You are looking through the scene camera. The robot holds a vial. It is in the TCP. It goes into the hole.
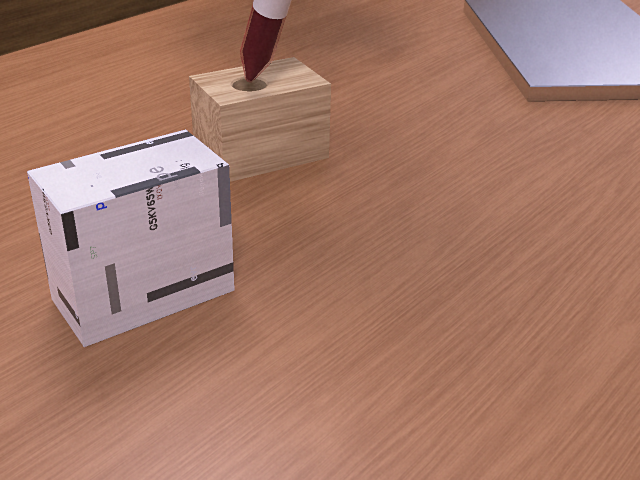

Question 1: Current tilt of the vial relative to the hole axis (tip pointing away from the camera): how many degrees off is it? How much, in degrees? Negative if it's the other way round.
13
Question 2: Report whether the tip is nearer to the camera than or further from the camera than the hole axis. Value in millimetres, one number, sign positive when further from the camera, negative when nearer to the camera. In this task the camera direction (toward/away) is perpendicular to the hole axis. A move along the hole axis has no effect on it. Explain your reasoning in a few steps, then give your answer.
Tip at (249,79), hole at (249,83)
Gap along the axis ≈ 4.6 mm
Pushed straight in, it lands at (249,88)
Its miss has a component of 4.6 px nearer to the camera
Scale that way ≈ 0.76 px/mm
Offset = 4.6 / 0.76 = 6.1 mm
Answer: -6.1
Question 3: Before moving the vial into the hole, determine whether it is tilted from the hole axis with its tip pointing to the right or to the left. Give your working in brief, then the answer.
Tip at (249,79)
30 mm back along its center line: (263,31)
If it were straight, that would be at (247,23)
The difference has a component of 15.4 px to the right
At about 2.02 px/mm, that's 15.4 / 2.02 = 7.6 mm
Its tail end leans asin(7.6 / 30) = 15° that way, so its tip points to the left
Answer: Left
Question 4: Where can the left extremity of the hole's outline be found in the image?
(232,83)
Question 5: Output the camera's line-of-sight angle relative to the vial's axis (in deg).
55
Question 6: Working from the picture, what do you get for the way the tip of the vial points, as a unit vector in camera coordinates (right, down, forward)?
[-0.29, 0.67, 0.68]
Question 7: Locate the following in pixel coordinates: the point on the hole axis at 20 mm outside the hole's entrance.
(248,47)
